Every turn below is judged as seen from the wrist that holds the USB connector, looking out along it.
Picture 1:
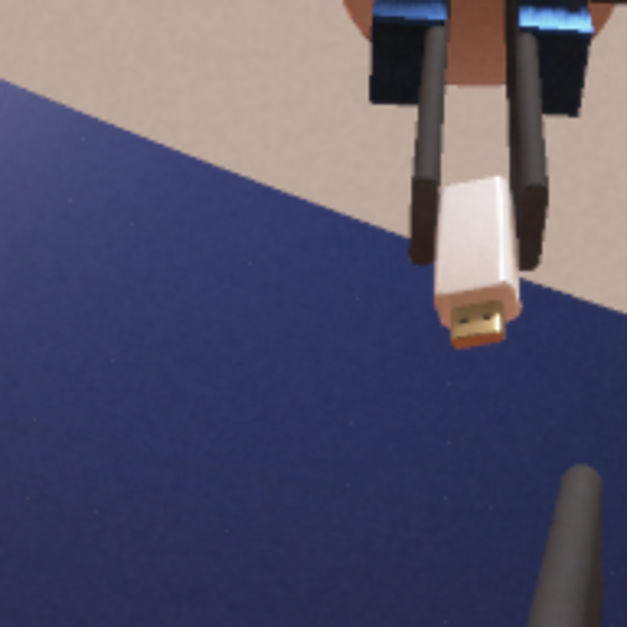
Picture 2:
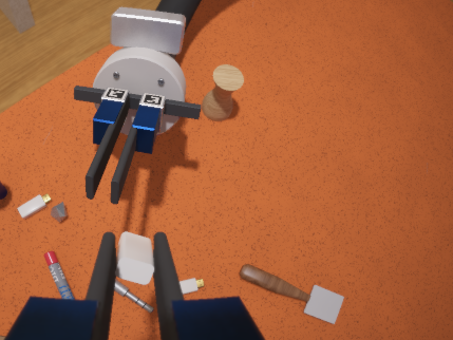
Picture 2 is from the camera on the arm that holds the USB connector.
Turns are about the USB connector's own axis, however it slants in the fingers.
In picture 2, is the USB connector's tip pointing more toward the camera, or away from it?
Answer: away
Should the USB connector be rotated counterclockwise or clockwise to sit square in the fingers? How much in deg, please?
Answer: 17.7° counterclockwise
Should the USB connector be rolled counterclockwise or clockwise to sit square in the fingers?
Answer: counterclockwise
